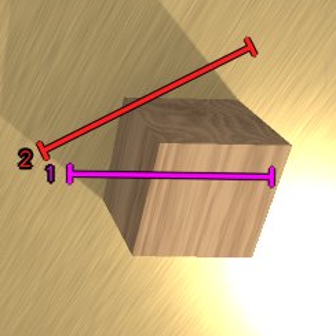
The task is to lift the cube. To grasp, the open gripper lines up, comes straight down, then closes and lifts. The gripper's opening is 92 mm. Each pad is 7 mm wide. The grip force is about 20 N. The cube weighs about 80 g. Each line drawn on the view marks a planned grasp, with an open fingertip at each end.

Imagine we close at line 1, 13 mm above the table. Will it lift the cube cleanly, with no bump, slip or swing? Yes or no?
Yes
